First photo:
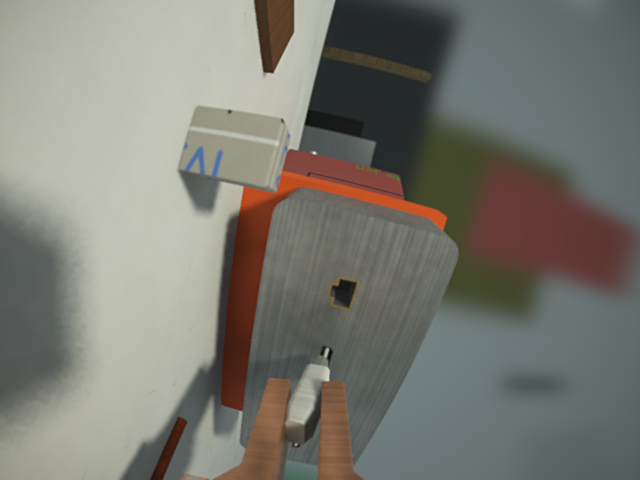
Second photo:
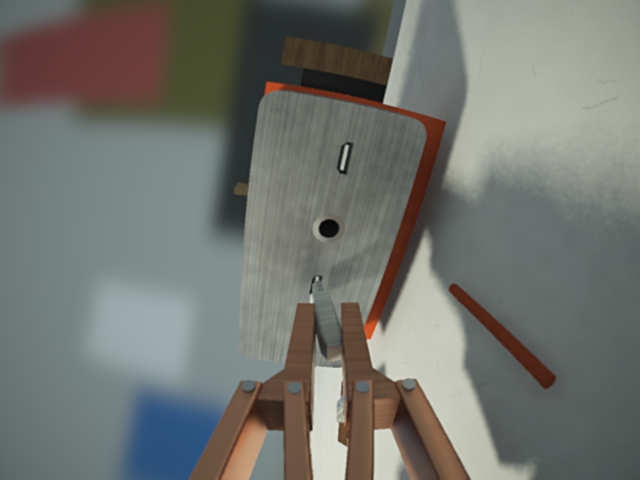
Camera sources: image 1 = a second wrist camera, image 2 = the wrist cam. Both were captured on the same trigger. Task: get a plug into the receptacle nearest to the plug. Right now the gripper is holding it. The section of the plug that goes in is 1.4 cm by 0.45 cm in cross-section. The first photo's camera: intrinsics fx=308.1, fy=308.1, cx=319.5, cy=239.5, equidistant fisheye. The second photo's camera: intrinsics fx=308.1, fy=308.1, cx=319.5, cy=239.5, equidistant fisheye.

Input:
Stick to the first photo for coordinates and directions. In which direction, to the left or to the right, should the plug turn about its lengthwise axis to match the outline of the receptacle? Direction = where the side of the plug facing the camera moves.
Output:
right
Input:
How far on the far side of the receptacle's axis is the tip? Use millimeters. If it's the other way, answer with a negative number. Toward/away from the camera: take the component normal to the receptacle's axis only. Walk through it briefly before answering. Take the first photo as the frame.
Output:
The first photo: tip at (322, 368), receptacle at (324, 358)
The second photo: tip at (316, 290), receptacle at (315, 286)
Let g be the gap along the axis, d the offset away from the first photo's camera, and s the offset to the right in the first photo
s ≈ -0.3 mm
In the first photo it looks 4.3 mm out along the axis: 0.64 g + 0.77 d = 4.3
In the second photo it looks 2.3 mm out along the axis: 0.6 g - 0.79 d - 0.05 s = 2.3
Solving: g = 5.3 mm, d = 1.2 mm
Final answer: 1.2
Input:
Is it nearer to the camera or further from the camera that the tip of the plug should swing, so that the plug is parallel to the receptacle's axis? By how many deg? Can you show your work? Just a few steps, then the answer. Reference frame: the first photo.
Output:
Tip at (322, 368)
30 mm back along its center line: (303, 414)
If it were straight, that would be at (316, 420)
The difference has a component of 3.9 px nearer to the camera
At about 1.68 px/mm, that's 3.9 / 1.68 = 2.3 mm
Its back end leans asin(2.3 / 30) = 4° that way, so its tip points further from the camera
Final answer: 4° nearer
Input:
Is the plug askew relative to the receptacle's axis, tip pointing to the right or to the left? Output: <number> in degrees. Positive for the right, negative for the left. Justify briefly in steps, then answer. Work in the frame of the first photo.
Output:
Tip at (322, 368)
30 mm back along its center line: (303, 414)
If it were straight, that would be at (316, 420)
The difference has a component of 13.5 px to the left
At about 2.8 px/mm, that's 13.5 / 2.8 = 4.8 mm
Its back end leans asin(4.8 / 30) = 9° that way, so its tip points to the right
Final answer: 9
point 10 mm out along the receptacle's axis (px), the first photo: (323, 373)
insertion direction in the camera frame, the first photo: [0.08, -0.30, 0.95]
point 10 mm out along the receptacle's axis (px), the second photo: (316, 298)
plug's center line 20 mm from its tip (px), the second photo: (324, 319)
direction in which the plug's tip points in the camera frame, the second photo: [-0.19, -0.54, 0.82]
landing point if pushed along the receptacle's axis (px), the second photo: (316, 284)
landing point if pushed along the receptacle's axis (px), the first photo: (323, 360)
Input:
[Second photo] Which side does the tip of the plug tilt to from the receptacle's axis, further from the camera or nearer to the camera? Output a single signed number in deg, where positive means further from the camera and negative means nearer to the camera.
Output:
-5
